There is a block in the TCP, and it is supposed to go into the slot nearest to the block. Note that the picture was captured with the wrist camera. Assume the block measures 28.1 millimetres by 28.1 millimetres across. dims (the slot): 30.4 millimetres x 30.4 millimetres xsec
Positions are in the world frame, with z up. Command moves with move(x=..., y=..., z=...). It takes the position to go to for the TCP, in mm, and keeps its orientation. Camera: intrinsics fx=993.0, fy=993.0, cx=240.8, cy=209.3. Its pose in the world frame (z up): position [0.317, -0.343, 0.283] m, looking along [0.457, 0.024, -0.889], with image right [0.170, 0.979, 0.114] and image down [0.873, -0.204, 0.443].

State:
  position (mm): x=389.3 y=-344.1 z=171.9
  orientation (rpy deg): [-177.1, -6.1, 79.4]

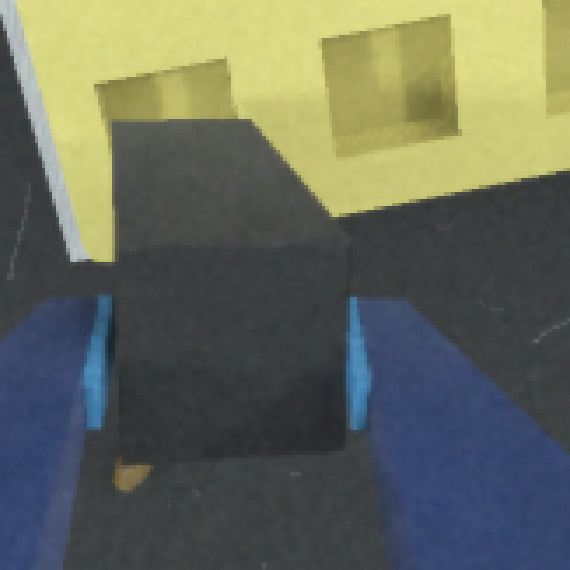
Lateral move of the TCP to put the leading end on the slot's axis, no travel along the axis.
move(x=388.8, y=-344.1, z=171.9)

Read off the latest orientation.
[-177.1, -6.1, 79.4]
